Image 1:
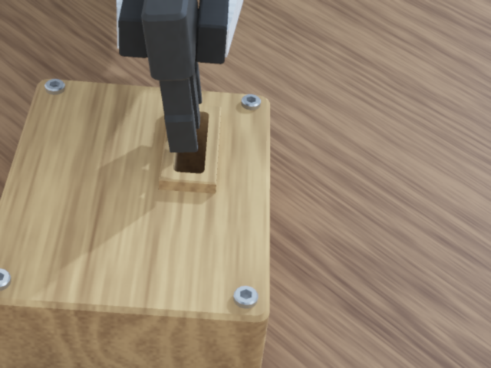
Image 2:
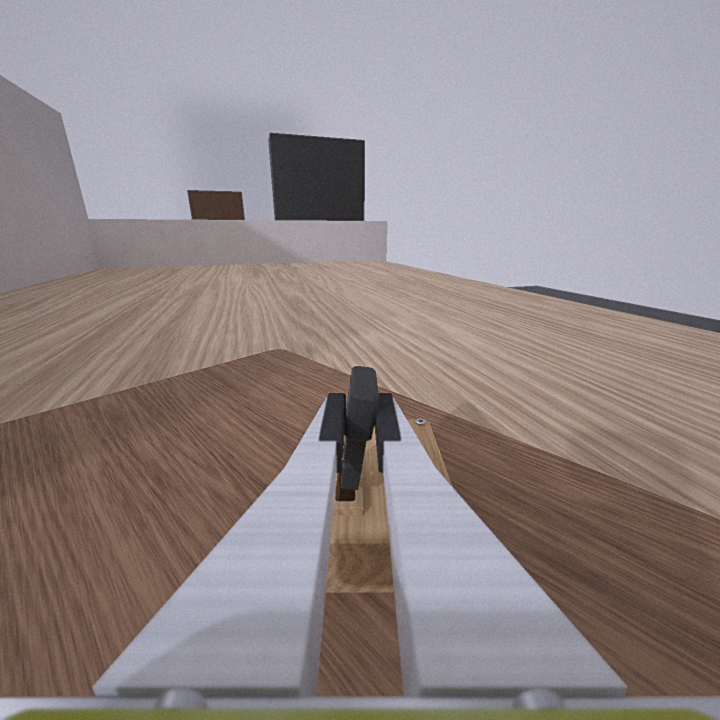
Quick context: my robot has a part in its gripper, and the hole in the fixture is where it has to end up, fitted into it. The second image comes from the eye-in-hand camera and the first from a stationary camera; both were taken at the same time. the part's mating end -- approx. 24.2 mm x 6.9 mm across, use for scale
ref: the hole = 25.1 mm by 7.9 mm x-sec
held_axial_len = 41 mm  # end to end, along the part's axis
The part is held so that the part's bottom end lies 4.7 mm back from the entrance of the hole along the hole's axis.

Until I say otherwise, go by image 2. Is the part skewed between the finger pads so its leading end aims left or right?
Left
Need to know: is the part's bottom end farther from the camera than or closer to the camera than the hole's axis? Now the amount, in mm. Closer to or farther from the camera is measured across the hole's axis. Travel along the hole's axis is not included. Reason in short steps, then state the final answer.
Image 2: leading end at (349, 470), hole at (346, 479)
Image 1: leading end at (186, 124), hole at (191, 140)
Let g be the gap along the axis, d the offset away from image 2's camera, and s the offset to the right in image 2
s ≈ 1.6 mm
In image 2 it looks 3.2 mm out along the axis: 0.77 g + 0.64 d = 3.2
In image 1 it looks 4.0 mm out along the axis: 0.77 g - 0.64 d - 0.01 s = 4.0
Solving: g = 4.7 mm, d = -0.6 mm
Final answer: Closer, 0.6 mm
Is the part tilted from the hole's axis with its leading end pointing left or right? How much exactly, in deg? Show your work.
Leading end at (349, 470)
30 mm back along its center line: (360, 406)
If it were straight, that would be at (349, 405)
The difference has a component of 11.3 px right
At about 2.64 px/mm, that's 11.3 / 2.64 = 4.3 mm
Its upper end leans asin(4.3 / 30) = 8° that way, so its leading end points left
Final answer: Left, 8°
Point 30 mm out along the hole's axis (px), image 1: (197, 43)
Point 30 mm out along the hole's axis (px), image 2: (345, 415)
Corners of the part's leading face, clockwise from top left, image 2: (342, 453), (358, 455), (358, 490), (340, 488)
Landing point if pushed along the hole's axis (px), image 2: (350, 479)
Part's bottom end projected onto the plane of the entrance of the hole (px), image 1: (185, 138)
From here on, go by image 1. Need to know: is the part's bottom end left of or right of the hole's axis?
Left
